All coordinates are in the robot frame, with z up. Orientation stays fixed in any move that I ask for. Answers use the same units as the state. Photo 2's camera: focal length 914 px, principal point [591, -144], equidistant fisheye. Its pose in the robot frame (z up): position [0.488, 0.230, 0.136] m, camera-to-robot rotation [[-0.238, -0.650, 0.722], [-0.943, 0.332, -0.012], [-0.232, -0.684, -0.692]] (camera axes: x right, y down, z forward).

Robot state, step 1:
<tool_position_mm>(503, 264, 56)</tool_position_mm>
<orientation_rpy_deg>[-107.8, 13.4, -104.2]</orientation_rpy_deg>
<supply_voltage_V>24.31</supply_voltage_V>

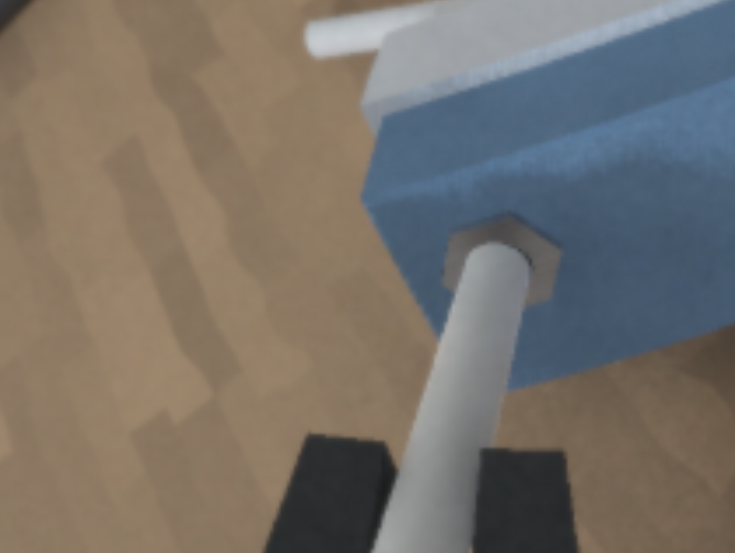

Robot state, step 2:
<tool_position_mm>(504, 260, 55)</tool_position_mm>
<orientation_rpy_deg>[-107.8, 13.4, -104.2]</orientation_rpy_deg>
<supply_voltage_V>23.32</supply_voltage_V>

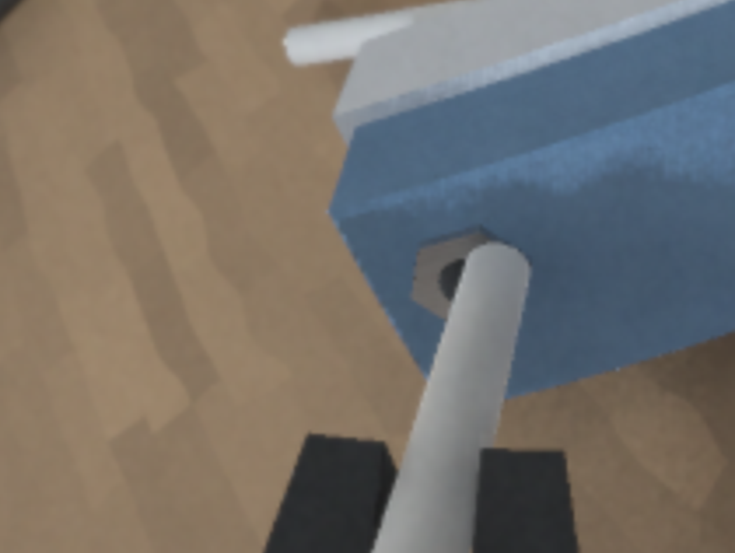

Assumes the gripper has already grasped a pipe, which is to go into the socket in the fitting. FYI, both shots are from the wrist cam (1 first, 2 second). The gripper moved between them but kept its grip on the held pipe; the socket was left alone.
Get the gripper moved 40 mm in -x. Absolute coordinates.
(464, 260, 55)
